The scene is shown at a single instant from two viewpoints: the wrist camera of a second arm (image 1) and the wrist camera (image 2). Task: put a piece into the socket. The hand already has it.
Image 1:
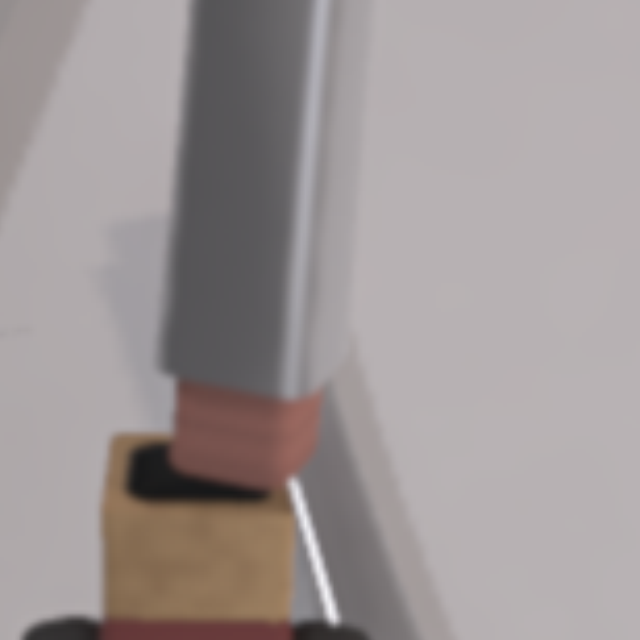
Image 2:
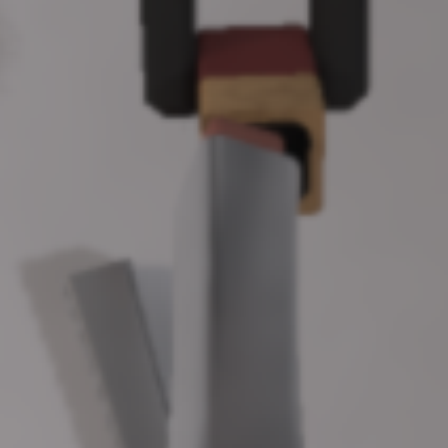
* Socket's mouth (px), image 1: [198, 472]
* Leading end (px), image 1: [243, 458]
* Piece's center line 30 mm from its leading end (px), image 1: [279, 45]
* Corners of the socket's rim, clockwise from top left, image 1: [133, 442], [264, 444], [269, 503], [126, 502]
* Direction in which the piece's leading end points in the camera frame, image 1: [-0.05, 0.91, 0.40]
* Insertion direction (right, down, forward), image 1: [0.00, 0.90, 0.43]
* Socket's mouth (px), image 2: [264, 164]
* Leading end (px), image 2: [236, 156]
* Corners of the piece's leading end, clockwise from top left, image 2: [213, 113], [285, 136], [258, 197], [188, 176]
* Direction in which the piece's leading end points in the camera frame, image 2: [0.03, -0.63, 0.77]
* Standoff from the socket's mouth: 2.3 mm
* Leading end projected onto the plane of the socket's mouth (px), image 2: [235, 147]
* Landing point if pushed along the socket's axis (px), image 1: [243, 486]
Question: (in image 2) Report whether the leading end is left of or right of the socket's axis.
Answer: Left
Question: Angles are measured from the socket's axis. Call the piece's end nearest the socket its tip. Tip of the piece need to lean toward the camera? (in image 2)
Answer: No
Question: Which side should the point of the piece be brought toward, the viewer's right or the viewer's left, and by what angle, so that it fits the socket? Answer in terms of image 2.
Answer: The viewer's left, 3°
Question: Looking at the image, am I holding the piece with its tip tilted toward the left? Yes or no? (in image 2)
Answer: No
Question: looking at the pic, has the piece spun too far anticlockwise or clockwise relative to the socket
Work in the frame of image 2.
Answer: clockwise
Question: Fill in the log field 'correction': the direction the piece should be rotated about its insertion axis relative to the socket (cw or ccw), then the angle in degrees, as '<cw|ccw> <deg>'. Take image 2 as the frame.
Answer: ccw 21
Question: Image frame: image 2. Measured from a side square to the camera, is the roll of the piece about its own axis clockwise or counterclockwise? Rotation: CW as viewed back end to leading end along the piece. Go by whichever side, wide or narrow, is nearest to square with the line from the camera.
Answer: Clockwise
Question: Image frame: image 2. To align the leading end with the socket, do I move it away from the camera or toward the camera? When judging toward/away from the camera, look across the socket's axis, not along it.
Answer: Away
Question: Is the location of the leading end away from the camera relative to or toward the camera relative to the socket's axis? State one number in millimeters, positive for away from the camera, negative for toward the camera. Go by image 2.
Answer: -2.8
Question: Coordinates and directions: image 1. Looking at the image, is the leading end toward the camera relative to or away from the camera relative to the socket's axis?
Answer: Toward
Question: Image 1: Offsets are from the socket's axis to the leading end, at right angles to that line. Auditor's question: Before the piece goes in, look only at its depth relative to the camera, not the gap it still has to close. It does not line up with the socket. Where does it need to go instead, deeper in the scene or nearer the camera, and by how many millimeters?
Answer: Deeper in the scene, 2.4 mm
